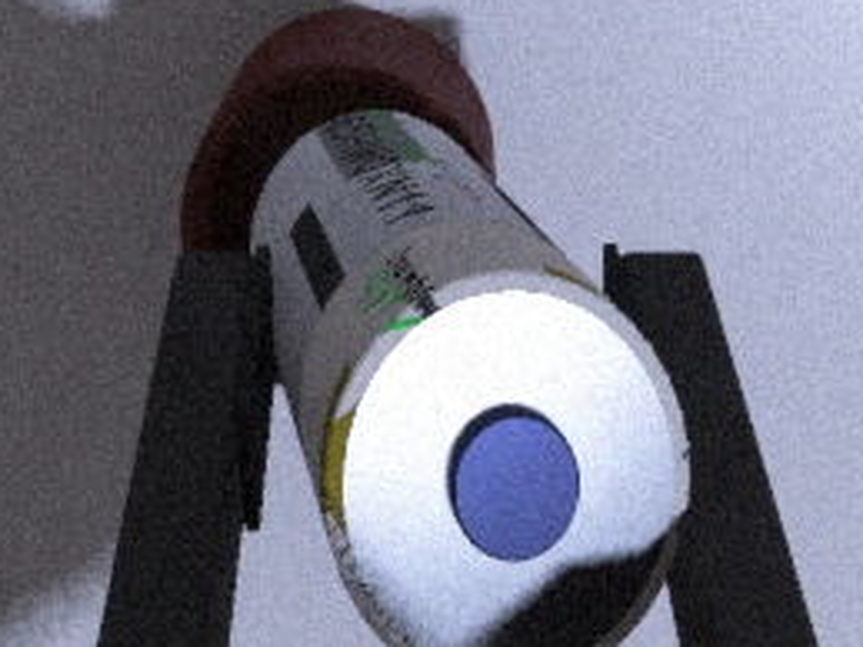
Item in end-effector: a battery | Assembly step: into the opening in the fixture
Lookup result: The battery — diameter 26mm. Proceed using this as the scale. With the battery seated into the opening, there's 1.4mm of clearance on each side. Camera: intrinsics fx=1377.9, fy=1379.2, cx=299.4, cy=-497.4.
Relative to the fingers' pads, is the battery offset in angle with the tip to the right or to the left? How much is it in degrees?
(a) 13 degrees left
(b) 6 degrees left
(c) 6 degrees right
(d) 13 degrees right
a
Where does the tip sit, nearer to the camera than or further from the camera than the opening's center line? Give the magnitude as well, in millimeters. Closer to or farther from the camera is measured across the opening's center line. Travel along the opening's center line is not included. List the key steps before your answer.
Tip at (373,243), opening at (337,230)
Gap along the axis ≈ 5.8 mm
Pushed straight in, it lands at (377,220)
Its miss has a component of 19.2 px nearer to the camera
Scale that way ≈ 9.63 px/mm
Offset = 19.2 / 9.63 = 2.0 mm
=> 2.0 mm nearer
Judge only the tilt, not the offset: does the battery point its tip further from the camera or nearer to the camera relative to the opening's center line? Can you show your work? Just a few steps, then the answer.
Tip at (373,243)
50 mm back along its center line: (511,478)
If it were straight, that would be at (329,553)
The difference has a component of 104.9 px nearer to the camera
At about 15.5 px/mm, that's 104.9 / 15.5 = 6.8 mm
Its back end leans asin(6.8 / 50) = 8° that way, so its tip points further from the camera
=> further
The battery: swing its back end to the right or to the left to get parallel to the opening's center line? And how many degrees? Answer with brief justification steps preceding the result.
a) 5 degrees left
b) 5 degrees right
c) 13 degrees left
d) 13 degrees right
Tip at (373,243)
50 mm back along its center line: (511,478)
If it were straight, that would be at (329,553)
The difference has a component of 170.0 px to the right
At about 14.99 px/mm, that's 170.0 / 14.99 = 11.3 mm
Its back end leans asin(11.3 / 50) = 13° that way, so its tip points to the left
=> c
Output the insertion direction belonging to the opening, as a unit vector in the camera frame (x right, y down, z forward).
[0.11, 0.11, 0.99]
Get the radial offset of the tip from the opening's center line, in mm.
4.4
